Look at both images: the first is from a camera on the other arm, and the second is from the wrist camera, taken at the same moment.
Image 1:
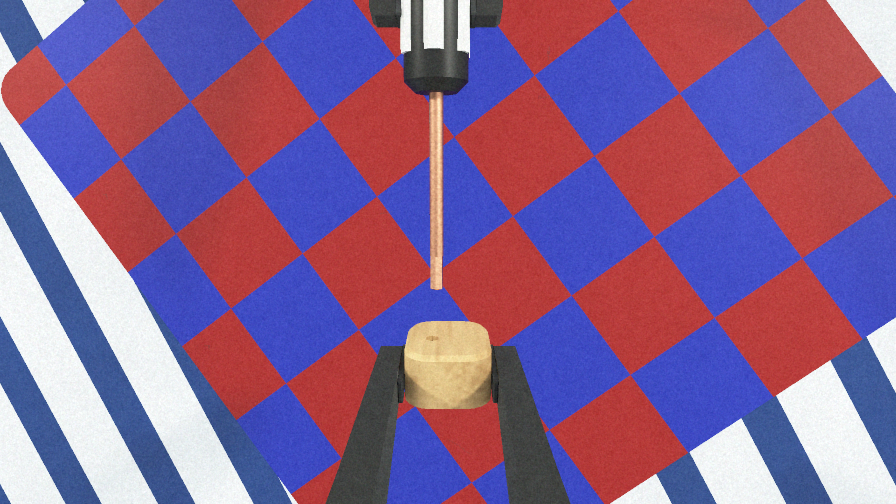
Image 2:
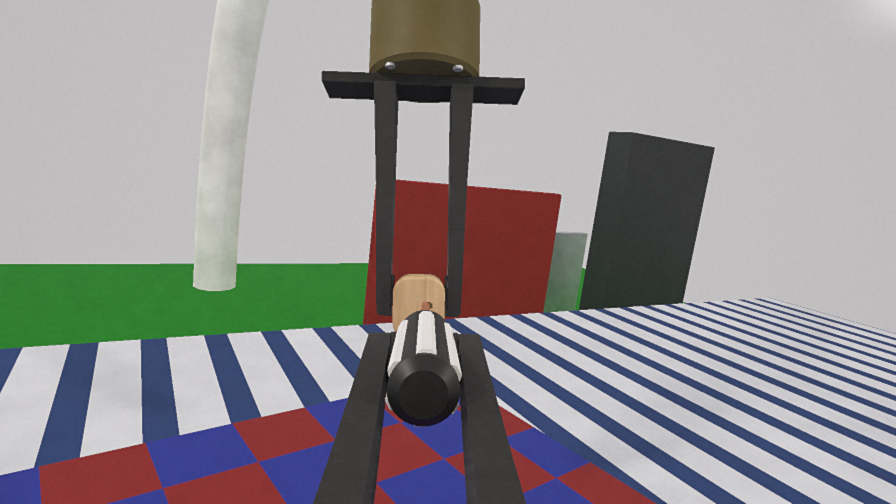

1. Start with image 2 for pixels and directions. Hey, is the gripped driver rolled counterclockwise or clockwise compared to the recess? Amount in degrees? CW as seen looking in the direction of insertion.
Hard to tell from this view: somewhere between 27° clockwise and 2° counterclockwise. A closer look or another angle would help.
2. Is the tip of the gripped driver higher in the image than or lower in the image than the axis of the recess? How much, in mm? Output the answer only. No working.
3 mm higher
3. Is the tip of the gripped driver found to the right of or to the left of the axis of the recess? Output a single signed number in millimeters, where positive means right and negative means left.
-2
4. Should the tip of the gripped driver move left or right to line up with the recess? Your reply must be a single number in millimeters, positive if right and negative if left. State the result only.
2
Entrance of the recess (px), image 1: (431, 338)
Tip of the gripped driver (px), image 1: (436, 288)
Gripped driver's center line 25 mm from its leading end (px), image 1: (436, 204)
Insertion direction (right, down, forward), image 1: [0.00, 0.98, 0.21]
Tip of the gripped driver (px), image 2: (425, 305)
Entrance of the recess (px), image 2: (428, 306)
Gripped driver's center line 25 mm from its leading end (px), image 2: (425, 315)
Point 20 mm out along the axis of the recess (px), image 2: (428, 311)
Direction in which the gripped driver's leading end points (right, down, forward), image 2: [-0.04, -0.08, 1.00]
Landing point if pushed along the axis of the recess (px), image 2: (425, 300)
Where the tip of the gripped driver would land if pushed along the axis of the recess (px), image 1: (437, 341)
